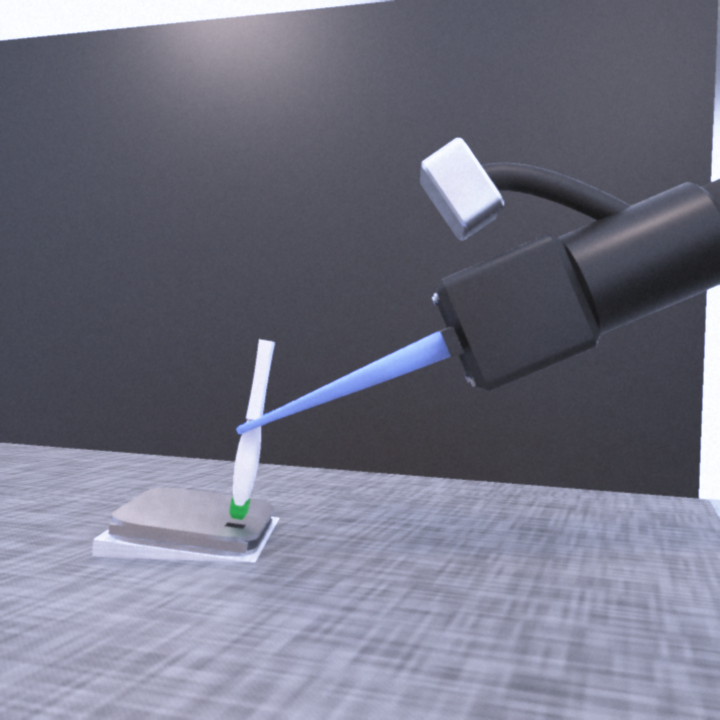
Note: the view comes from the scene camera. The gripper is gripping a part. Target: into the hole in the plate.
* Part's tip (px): (237, 518)
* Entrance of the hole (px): (235, 525)
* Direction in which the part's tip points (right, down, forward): [-0.16, 0.99, -0.01]
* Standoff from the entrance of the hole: 3.3 mm
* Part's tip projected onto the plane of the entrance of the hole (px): (236, 524)
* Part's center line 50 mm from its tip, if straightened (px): (250, 423)
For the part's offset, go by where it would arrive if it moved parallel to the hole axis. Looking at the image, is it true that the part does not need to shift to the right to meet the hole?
Yes
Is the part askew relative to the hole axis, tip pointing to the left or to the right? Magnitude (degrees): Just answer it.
Left, 1.7°
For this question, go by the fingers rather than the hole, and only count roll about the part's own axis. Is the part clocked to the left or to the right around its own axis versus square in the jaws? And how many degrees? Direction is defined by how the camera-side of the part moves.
Can't tell exactly from this view: somewhere between 19.0° left and 9.0° right. I'd look again from closer, or from another side.
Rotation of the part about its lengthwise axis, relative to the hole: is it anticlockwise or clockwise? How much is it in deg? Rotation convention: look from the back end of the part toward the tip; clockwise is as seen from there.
Unclear from this view: probably between 5.0° clockwise and 23.0° anticlockwise. I'd look again from closer, or from another side.
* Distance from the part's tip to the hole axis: 2.4 mm
